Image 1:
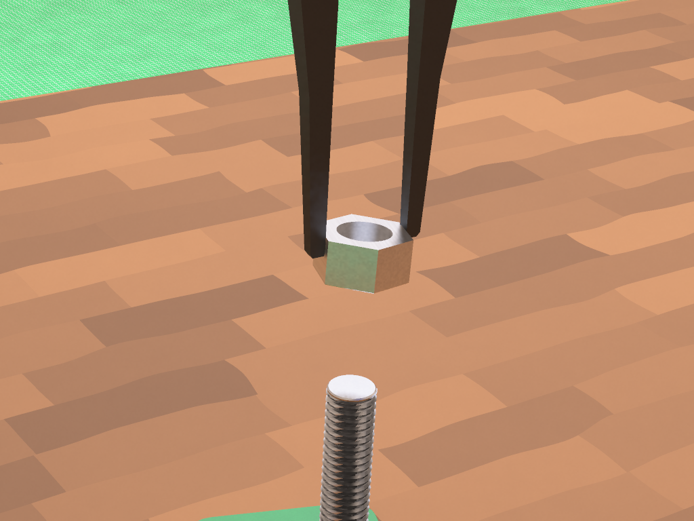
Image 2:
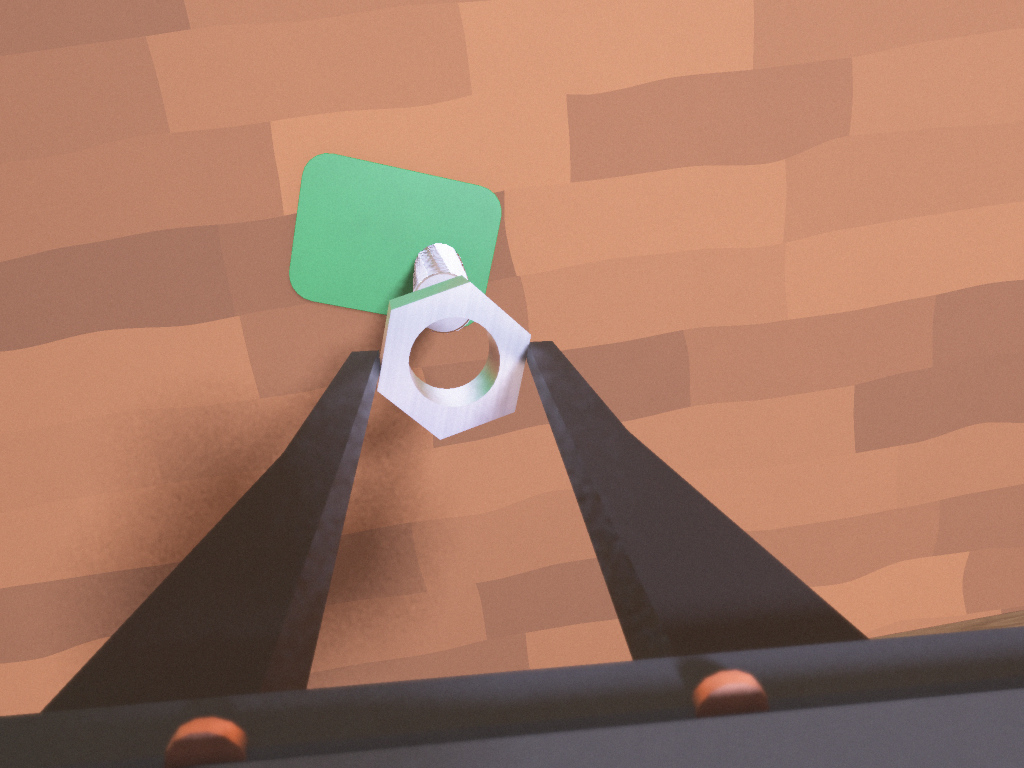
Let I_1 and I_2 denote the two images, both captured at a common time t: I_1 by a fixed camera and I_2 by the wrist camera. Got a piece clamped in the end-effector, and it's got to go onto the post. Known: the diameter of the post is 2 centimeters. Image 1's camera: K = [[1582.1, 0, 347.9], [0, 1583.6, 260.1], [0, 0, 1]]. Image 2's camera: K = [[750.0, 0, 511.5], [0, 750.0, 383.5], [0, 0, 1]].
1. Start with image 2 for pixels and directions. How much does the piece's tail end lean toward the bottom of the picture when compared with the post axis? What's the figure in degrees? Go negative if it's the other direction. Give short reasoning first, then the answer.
Leading end at [447, 348]
10 mm back along its center line: [451, 356]
If it were straight, that would be at [449, 358]
The difference has a component of 2.2 px toward the top of the picture
At about 4.11 px/mm, that's 2.2 / 4.11 = 0.5 mm
Its tail end leans asin(0.5 / 10) = 3° that way, so its leading end points toward the bottom of the picture
Answer: -3

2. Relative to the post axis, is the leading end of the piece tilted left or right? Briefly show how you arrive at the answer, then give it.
Leading end at [447, 348]
10 mm back along its center line: [451, 356]
If it were straight, that would be at [449, 358]
The difference has a component of 2.8 px right
At about 4.26 px/mm, that's 2.8 / 4.26 = 0.7 mm
Its tail end leans asin(0.7 / 10) = 4° that way, so its leading end points left
Answer: left
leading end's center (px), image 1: [360, 274]
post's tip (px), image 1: [351, 386]
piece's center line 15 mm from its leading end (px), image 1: [364, 236]
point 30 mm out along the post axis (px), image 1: [356, 317]
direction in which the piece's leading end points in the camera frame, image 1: [-0.09, 0.93, 0.36]
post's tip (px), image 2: [443, 303]
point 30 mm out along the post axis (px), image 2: [446, 324]
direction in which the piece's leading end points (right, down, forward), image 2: [-0.18, -0.24, 0.96]
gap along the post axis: 49.1 mm
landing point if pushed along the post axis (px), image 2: [442, 309]
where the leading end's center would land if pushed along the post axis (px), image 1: [353, 389]
